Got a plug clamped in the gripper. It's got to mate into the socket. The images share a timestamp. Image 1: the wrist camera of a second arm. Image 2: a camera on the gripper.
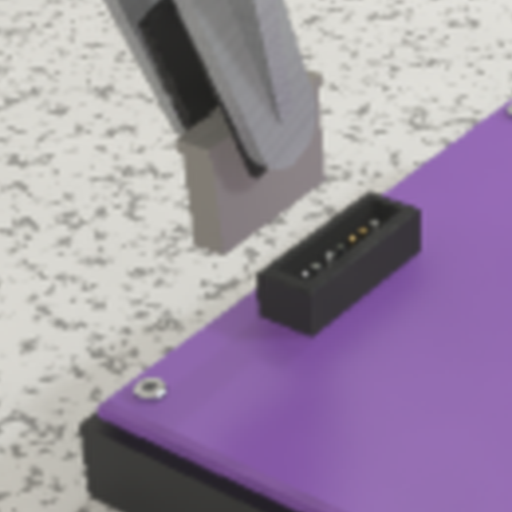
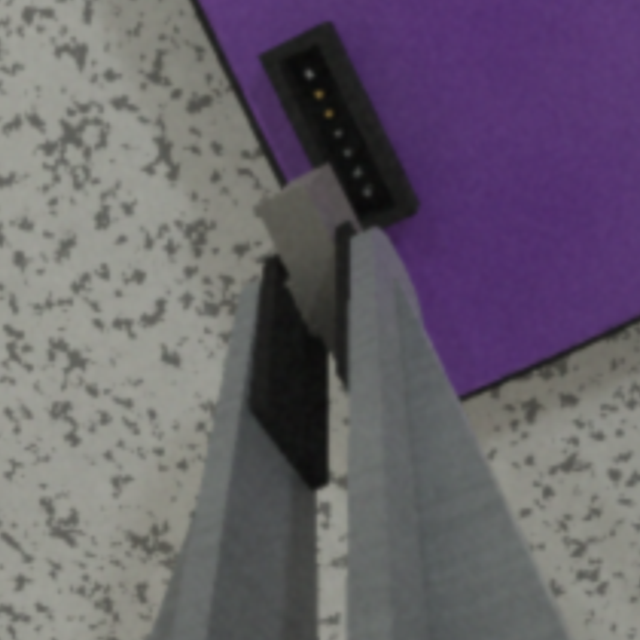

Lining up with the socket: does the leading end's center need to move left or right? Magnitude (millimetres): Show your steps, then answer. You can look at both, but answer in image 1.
Leading end at (262, 214), socket at (340, 238)
Gap along the axis ≈ 10.5 mm
Pushed straight in, it lands at (265, 274)
Its miss has a component of 76.4 px left
Scale that way ≈ 6.63 px/mm
Offset = 76.4 / 6.63 = 11.5 mm
Answer: right, 11.5 mm
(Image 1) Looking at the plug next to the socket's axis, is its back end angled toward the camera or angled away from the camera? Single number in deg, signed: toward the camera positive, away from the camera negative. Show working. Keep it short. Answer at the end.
Leading end at (262, 214)
10 mm back along its center line: (255, 154)
If it were straight, that would be at (258, 154)
The difference has a component of 0.0 px away from the camera
At about 3.49 px/mm, that's 0.0 / 3.49 = 0.0 mm
Its back end leans asin(0.0 / 10) = 0° that way
Answer: 0
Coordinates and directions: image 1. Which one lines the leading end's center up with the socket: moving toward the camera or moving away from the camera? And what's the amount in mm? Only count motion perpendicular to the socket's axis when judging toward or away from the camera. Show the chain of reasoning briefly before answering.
Leading end at (262, 214), socket at (340, 238)
Gap along the axis ≈ 10.5 mm
Pushed straight in, it lands at (265, 274)
Its miss has a component of 32.4 px toward the camera
Scale that way ≈ 3.61 px/mm
Offset = 32.4 / 3.61 = 9.0 mm
Answer: away, 9.0 mm
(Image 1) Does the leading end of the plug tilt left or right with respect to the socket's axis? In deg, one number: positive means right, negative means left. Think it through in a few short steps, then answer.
Leading end at (262, 214)
10 mm back along its center line: (255, 154)
If it were straight, that would be at (258, 154)
The difference has a component of 2.6 px left
At about 7.02 px/mm, that's 2.6 / 7.02 = 0.4 mm
Its back end leans asin(0.4 / 10) = 2° that way, so its leading end points right
Answer: 2
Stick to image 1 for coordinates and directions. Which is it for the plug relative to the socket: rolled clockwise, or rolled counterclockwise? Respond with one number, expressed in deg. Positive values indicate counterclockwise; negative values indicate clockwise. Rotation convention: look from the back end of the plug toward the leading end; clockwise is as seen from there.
0
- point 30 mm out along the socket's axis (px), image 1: (334, 62)
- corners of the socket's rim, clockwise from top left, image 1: (274, 269), (371, 197), (403, 209), (307, 281)
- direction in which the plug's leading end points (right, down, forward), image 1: [0.06, 0.83, 0.55]
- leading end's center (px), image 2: (352, 256)
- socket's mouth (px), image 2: (336, 134)
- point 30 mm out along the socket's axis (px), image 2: (300, 166)
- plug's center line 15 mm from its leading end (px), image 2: (334, 290)
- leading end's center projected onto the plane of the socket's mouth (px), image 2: (360, 238)
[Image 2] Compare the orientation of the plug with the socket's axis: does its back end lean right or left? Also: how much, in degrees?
left, 1 degree
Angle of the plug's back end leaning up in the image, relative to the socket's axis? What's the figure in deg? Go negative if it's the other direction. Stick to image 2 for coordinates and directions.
-2
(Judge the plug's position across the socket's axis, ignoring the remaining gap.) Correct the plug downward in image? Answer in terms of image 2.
No
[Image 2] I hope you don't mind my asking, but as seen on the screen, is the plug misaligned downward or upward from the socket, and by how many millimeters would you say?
Downward, 14.2 mm
